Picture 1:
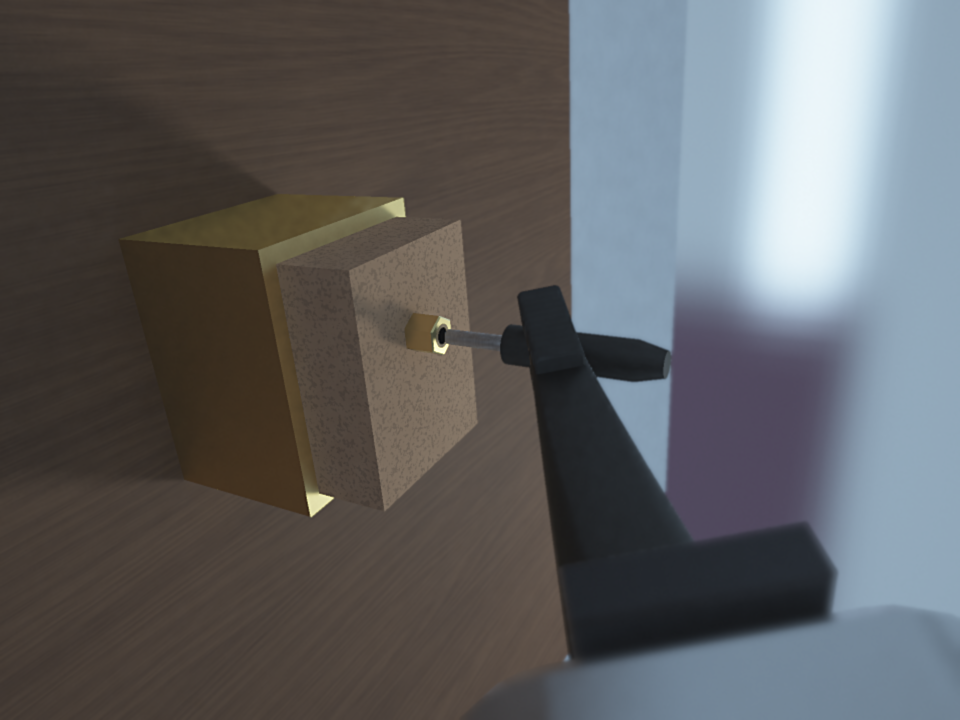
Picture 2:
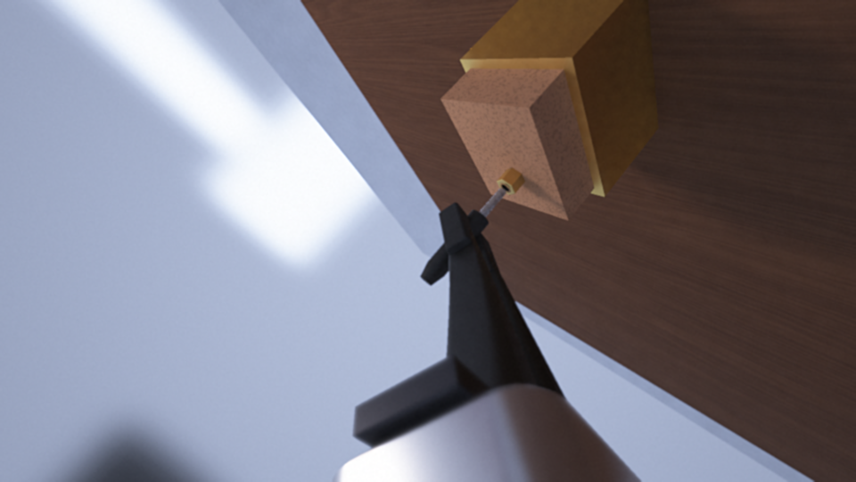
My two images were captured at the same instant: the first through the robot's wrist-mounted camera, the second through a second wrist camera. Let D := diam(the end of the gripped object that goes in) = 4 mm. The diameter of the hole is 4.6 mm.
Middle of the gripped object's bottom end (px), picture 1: (446, 336)
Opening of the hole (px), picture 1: (442, 335)
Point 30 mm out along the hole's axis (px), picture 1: (548, 349)
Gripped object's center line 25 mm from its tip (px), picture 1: (534, 347)
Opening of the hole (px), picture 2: (505, 187)
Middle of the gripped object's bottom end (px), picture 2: (503, 189)
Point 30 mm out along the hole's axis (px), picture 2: (465, 233)
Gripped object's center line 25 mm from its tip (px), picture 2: (470, 228)
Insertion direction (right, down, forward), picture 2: [0.65, -0.73, 0.21]
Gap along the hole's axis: 1.3 mm
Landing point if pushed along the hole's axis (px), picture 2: (505, 187)
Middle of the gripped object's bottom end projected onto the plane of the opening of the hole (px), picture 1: (442, 335)
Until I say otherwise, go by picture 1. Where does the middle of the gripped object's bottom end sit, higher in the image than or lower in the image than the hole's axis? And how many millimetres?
0.0 mm
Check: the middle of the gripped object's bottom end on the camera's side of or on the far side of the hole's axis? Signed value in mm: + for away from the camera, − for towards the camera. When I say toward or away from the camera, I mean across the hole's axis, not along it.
0.0
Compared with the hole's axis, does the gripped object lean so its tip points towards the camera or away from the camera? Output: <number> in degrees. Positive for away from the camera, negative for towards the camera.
0
